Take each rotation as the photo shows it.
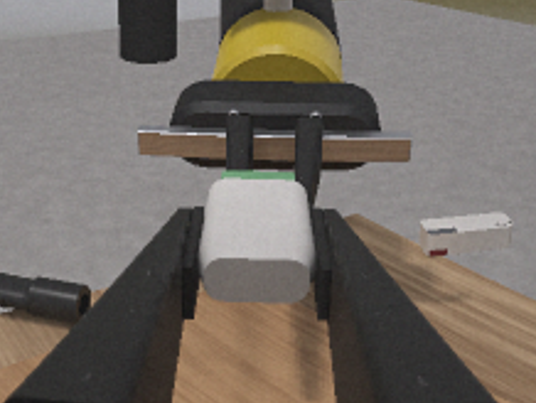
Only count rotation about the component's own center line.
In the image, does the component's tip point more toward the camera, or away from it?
Away

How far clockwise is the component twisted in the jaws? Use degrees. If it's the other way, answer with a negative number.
1
